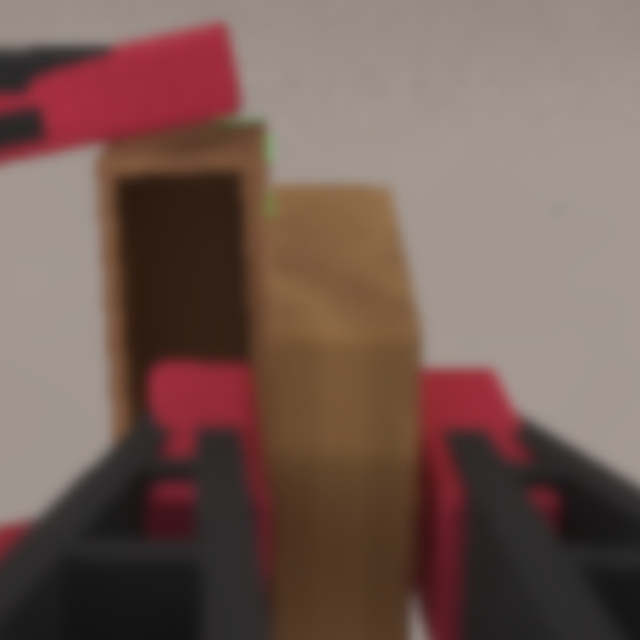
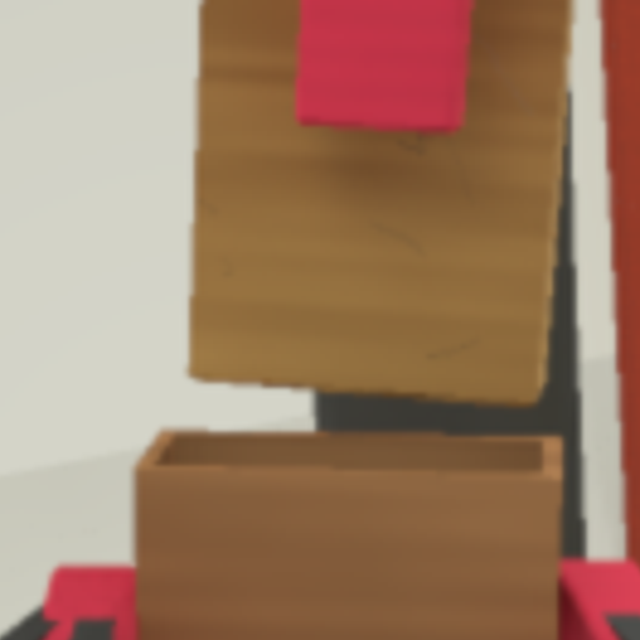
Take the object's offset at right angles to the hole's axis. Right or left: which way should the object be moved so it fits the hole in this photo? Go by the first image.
left
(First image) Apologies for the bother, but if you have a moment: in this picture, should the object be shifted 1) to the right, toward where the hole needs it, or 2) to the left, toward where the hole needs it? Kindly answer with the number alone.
2
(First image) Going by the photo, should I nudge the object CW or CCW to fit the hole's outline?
Nudge it 4° CCW.
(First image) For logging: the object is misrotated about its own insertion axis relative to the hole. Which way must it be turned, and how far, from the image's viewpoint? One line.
counterclockwise 4 degrees
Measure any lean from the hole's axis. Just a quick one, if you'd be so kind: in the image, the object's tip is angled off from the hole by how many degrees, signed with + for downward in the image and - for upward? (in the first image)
-3°
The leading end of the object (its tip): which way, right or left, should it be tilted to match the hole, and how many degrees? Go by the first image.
Right, 2°
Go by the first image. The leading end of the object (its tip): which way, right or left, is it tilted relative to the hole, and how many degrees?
Left, 2°
